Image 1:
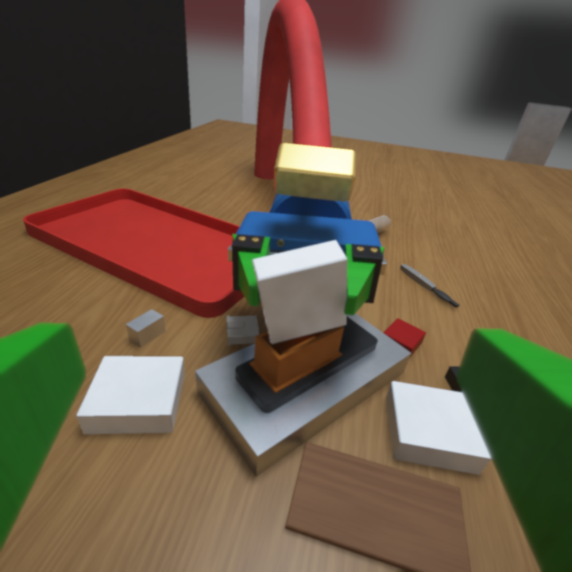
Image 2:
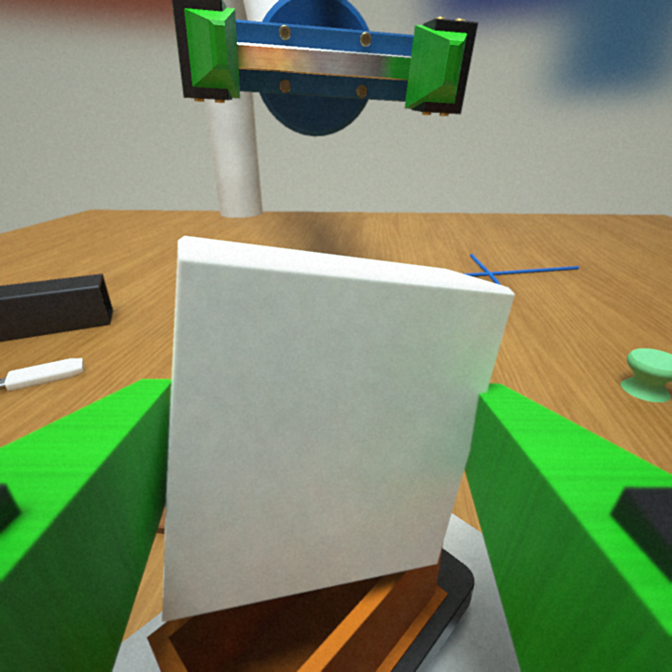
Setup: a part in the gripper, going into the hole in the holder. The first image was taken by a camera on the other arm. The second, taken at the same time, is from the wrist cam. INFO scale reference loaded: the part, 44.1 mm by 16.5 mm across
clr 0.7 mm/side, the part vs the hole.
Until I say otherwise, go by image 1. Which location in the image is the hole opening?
(301, 331)
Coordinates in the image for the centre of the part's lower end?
(305, 324)
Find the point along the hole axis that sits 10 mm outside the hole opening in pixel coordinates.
(303, 318)
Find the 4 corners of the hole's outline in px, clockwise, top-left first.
(261, 336), (319, 311), (338, 326), (280, 355)
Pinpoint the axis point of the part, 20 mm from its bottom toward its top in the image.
(302, 300)
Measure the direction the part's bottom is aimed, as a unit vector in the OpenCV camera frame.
[0.10, 0.72, 0.68]
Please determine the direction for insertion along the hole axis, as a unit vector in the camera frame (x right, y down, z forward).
[-0.09, 0.83, 0.56]
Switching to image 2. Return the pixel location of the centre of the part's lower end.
(302, 550)
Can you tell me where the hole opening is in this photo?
(314, 575)
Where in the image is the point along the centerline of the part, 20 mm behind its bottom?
(319, 449)
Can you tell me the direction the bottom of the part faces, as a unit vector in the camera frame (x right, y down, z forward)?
[-0.16, 0.95, 0.28]
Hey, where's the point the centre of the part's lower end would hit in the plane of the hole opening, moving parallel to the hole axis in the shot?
(304, 572)
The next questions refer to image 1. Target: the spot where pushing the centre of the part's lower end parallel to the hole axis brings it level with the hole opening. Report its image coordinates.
(304, 332)
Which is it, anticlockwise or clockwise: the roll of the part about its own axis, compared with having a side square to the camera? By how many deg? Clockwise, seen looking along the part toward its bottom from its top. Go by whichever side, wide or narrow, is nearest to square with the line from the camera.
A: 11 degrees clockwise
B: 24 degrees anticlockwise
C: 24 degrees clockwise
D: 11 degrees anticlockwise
D
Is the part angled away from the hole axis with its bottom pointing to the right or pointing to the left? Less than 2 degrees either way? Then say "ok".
right
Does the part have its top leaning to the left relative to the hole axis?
yes
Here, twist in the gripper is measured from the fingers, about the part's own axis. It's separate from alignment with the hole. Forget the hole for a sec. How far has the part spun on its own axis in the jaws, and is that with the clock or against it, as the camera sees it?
19 degrees against the clock
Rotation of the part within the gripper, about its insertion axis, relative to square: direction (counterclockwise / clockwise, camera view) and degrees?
counterclockwise, 19°
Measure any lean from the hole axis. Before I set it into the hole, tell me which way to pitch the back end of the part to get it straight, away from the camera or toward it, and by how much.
Away from the camera by 11°
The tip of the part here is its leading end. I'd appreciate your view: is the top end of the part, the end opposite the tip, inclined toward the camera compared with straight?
Yes
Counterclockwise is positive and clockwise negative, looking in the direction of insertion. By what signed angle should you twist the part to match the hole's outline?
+25°
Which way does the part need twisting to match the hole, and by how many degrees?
Counterclockwise, 25°
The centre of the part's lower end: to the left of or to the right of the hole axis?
right
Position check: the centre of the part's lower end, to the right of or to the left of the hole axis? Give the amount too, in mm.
1.8 mm right
